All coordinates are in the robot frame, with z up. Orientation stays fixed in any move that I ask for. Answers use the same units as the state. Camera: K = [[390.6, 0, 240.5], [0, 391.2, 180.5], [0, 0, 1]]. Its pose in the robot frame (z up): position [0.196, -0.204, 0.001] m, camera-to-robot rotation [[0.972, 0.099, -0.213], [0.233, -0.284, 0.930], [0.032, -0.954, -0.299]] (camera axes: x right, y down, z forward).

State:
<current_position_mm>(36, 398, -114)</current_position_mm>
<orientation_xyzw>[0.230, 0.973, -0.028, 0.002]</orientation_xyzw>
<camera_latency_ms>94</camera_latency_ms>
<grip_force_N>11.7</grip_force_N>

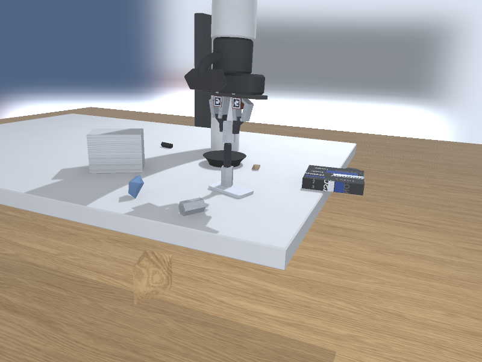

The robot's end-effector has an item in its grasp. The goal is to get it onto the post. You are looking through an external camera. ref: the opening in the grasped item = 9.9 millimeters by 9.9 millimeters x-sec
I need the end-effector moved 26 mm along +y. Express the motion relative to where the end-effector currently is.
(0, 26, 0)
